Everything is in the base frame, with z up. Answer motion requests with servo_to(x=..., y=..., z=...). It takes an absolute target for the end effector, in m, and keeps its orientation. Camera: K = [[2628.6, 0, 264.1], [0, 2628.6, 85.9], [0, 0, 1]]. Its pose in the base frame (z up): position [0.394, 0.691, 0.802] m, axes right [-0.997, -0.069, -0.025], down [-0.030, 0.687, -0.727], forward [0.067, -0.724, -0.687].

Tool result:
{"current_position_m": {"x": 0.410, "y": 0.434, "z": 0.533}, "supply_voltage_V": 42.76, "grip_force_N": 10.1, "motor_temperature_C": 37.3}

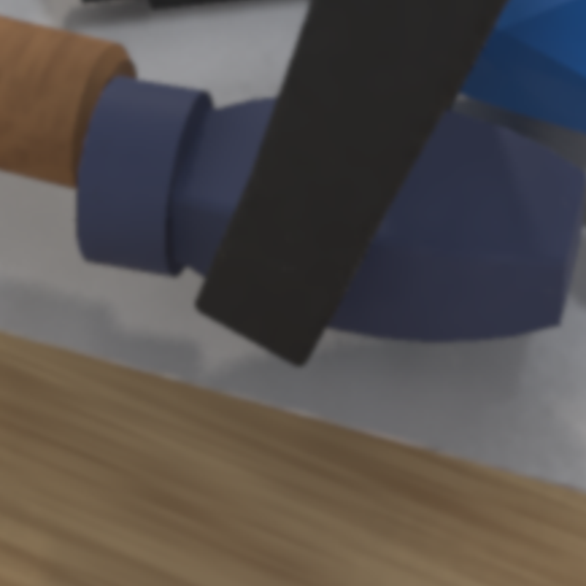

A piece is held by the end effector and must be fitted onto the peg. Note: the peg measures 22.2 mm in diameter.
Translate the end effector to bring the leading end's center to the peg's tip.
servo_to(x=0.409, y=0.425, z=0.534)

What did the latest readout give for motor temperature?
37.3 C
